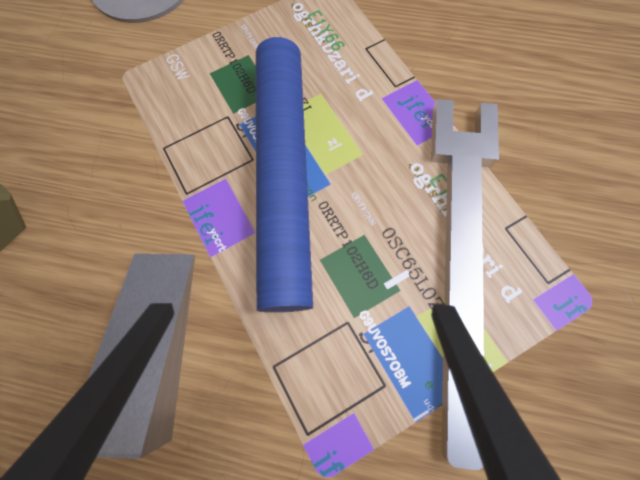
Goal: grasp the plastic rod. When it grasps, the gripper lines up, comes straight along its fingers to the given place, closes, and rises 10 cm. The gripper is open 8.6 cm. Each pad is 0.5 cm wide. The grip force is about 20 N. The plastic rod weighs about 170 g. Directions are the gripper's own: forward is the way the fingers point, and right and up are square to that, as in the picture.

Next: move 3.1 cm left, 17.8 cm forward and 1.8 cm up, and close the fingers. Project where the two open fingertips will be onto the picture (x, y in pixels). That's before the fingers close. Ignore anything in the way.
(220, 137) and (334, 136)

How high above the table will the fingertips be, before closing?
0.8 cm

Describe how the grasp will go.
It's held firmly, and lifts cleanly.

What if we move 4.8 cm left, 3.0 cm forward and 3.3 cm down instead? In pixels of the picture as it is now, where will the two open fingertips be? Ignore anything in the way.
(109, 322) and (297, 323)

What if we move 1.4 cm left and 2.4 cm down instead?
(149, 359) and (383, 361)
